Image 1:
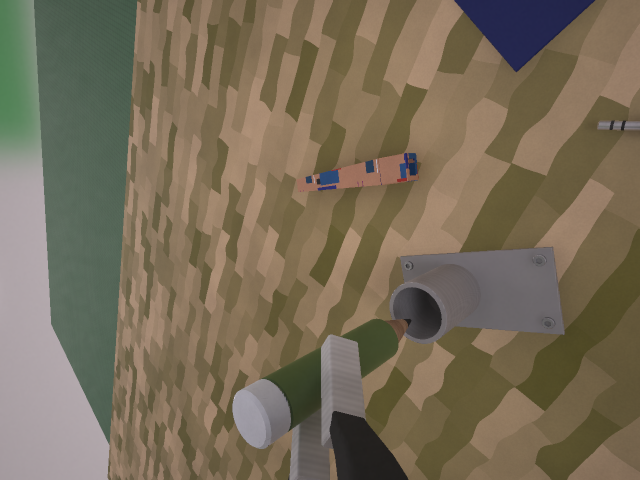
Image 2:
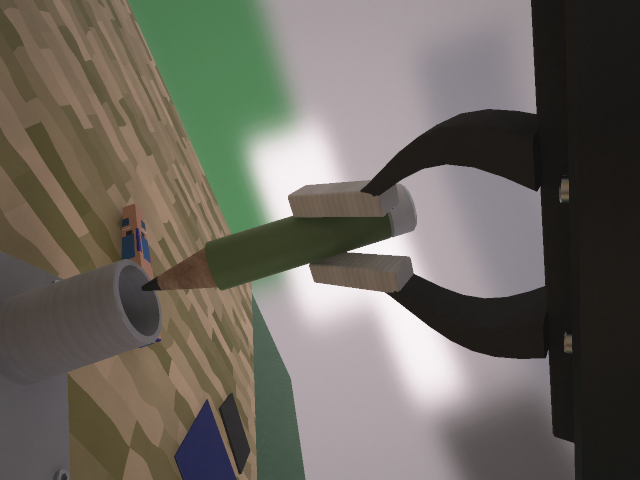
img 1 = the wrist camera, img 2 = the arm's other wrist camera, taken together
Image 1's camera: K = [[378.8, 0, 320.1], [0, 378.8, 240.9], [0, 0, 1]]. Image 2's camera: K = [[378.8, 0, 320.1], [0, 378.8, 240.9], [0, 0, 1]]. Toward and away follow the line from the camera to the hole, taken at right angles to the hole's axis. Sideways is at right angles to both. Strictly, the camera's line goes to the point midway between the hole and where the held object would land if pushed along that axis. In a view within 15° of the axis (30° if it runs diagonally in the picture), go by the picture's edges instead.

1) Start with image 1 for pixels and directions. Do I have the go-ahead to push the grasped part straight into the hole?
Not yet. Move the grasped part 3.5 mm toward the camera. Then guide it straight in.
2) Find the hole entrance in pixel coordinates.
[416, 313]
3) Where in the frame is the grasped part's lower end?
[409, 320]
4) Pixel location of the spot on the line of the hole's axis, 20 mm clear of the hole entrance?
[393, 327]
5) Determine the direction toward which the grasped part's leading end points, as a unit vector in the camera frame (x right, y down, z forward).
[0.66, -0.15, 0.74]
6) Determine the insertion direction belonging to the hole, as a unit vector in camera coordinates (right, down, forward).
[0.68, -0.17, 0.72]
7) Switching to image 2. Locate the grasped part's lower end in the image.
[142, 288]
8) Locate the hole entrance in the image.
[140, 300]
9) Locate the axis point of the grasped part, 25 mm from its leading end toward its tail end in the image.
[215, 266]
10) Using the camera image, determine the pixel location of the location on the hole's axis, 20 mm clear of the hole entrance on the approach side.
[197, 280]
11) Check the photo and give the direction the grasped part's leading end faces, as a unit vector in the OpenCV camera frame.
[-0.95, 0.30, -0.04]
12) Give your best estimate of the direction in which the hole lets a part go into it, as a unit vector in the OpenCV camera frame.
[-0.95, 0.32, -0.04]
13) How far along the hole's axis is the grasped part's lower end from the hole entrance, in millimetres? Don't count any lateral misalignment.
2.6 mm
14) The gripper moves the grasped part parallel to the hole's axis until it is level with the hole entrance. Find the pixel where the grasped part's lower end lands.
[135, 291]
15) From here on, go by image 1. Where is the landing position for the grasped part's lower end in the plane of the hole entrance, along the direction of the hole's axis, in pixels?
[412, 318]
